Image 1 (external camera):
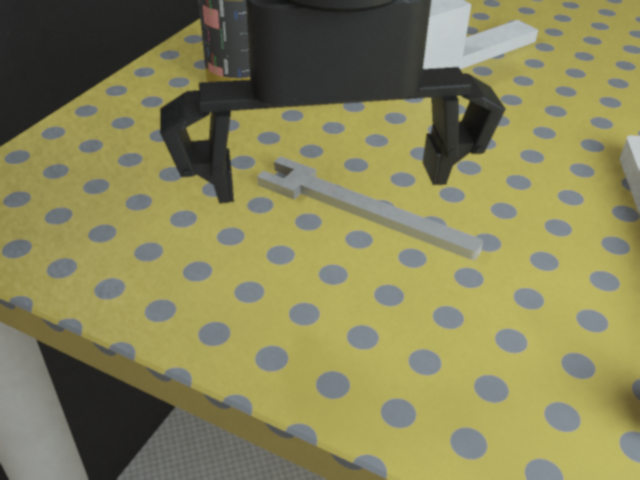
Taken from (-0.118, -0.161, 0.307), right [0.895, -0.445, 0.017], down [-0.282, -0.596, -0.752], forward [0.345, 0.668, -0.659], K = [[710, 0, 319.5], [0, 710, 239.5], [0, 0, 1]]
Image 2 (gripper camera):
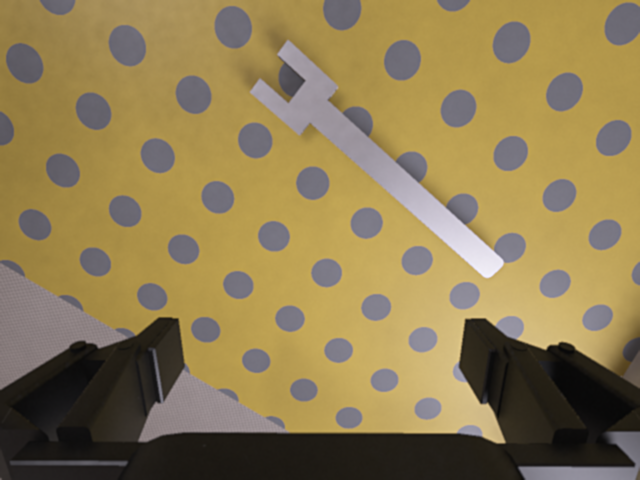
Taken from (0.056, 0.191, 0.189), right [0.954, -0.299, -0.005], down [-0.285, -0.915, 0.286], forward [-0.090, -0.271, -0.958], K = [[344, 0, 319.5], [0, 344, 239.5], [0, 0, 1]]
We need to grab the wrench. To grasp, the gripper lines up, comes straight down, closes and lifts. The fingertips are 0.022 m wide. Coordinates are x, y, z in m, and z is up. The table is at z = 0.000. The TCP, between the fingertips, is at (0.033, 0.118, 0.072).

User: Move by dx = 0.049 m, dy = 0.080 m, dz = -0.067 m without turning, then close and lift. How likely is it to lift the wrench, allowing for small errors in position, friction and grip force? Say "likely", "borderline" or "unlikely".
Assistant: unlikely

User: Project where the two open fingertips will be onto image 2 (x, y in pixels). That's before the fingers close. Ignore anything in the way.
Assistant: (258, 107) and (475, 107)

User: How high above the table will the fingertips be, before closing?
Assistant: 0.005 m
